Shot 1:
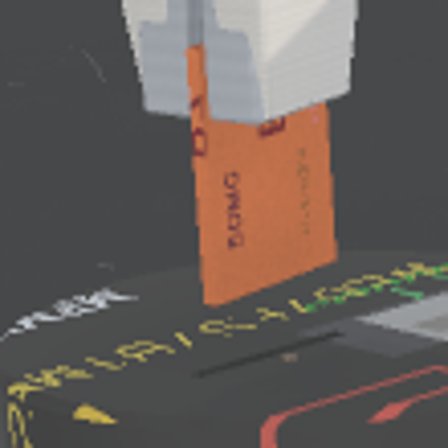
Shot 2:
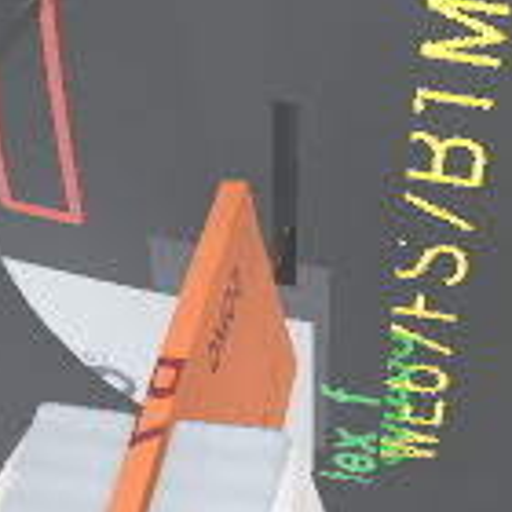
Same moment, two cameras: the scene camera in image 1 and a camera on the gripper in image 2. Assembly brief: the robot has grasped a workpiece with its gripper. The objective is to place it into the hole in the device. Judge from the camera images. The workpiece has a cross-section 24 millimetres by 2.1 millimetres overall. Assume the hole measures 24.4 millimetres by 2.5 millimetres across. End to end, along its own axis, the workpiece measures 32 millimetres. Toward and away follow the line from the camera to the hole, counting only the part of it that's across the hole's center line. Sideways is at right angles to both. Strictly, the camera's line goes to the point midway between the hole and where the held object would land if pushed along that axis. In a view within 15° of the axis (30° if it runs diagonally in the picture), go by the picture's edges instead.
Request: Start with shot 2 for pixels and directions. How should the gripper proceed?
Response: Roll the workpiece 11° clockwise, as seen from its back end. Shift the workpiece 1 mm toward the camera. Then guide it straight in.
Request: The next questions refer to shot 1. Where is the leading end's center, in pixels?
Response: (271, 282)
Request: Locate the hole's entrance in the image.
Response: (268, 354)
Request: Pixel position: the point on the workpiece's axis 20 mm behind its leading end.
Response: (260, 124)
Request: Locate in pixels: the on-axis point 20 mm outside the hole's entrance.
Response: (258, 197)
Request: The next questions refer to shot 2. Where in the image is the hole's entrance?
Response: (284, 201)
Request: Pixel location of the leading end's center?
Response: (262, 278)
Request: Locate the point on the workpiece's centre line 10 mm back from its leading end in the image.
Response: (237, 366)
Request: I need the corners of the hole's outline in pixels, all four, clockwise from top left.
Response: (272, 100), (299, 105), (296, 287), (273, 283)
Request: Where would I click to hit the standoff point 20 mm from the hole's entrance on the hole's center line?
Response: (234, 369)
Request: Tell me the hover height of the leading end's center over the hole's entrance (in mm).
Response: 9 mm
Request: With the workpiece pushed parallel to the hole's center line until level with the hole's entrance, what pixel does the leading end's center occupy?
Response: (283, 209)
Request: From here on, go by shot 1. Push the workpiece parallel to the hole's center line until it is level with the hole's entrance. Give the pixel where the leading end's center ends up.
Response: (275, 352)
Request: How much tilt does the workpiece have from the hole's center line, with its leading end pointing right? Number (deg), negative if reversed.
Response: 0
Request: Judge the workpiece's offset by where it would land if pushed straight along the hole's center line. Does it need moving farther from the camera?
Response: No.
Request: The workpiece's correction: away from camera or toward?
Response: Toward the camera.
